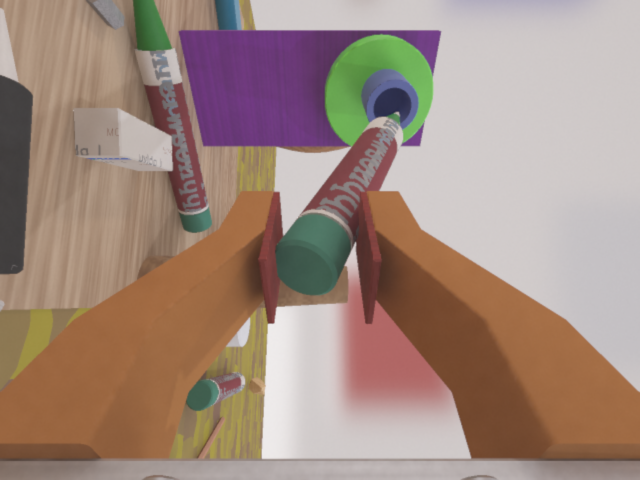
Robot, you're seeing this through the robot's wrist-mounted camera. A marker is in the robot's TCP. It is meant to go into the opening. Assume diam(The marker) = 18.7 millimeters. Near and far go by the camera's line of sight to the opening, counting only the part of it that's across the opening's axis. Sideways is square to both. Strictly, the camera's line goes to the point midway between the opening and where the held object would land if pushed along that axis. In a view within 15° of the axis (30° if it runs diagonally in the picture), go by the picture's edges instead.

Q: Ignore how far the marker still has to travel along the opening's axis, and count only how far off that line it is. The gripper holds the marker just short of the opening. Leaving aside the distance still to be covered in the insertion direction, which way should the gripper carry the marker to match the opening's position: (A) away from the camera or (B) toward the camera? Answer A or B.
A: B
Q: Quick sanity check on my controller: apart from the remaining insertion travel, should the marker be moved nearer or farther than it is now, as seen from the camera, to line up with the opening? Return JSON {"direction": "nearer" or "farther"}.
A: {"direction": "nearer"}
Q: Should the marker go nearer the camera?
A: Yes
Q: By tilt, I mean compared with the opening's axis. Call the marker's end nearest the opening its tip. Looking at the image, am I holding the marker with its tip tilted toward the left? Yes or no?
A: No
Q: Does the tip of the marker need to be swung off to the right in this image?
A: No.
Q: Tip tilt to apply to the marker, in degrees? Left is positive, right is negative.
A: +16°
